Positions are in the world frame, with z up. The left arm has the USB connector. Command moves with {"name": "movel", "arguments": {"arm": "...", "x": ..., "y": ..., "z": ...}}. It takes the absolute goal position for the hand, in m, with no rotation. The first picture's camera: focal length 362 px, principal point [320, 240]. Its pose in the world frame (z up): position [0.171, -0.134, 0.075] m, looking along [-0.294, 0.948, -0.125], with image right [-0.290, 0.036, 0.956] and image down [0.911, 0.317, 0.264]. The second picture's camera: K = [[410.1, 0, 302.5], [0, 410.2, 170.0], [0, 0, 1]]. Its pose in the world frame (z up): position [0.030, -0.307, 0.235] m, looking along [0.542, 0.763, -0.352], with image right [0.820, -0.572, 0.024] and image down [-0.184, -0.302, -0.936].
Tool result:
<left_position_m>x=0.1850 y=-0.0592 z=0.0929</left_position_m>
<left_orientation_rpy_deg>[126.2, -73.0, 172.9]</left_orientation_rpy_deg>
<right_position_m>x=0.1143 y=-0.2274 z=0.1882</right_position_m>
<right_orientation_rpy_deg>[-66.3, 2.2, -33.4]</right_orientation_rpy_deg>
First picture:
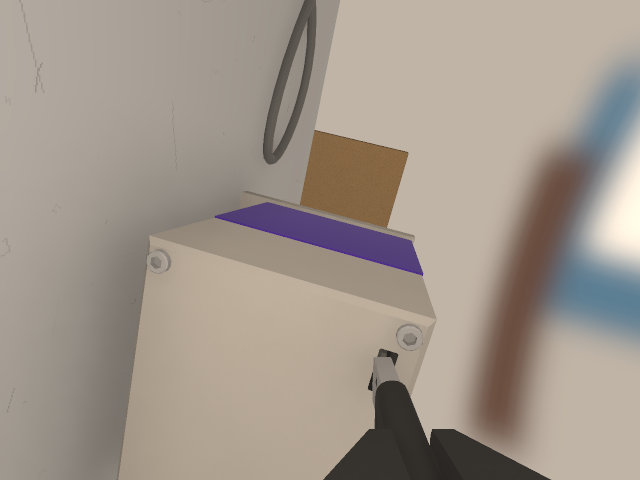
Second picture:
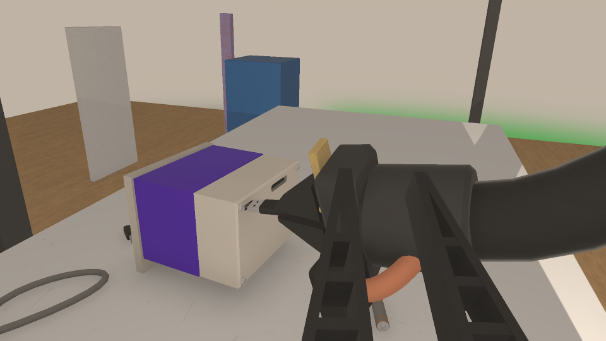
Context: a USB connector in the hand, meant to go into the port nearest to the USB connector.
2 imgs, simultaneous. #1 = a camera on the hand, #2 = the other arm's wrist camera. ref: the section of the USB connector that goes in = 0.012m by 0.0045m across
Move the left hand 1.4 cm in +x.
{"name": "movel", "arguments": {"arm": "left", "x": 0.1990, "y": -0.0592, "z": 0.0929}}
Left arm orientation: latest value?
[126.2, -73.0, 172.9]
